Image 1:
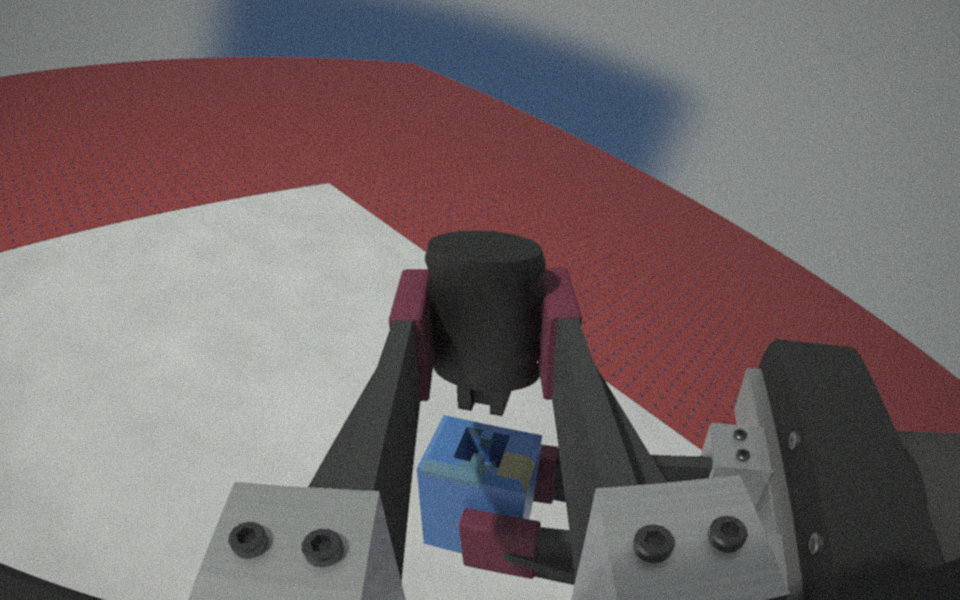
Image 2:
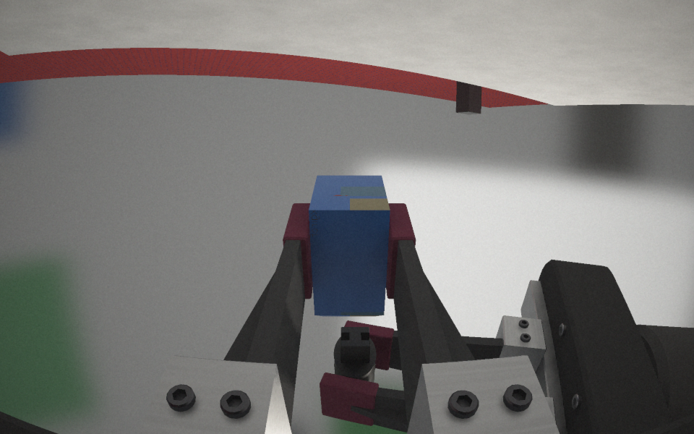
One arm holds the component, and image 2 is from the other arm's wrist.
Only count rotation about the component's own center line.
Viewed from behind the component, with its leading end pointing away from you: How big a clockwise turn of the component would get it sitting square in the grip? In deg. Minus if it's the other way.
-15
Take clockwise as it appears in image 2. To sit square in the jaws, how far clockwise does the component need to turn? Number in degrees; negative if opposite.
15
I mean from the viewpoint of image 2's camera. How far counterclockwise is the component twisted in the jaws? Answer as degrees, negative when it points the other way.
15
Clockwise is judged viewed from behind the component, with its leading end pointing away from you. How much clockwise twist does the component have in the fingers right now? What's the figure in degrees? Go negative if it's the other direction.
15
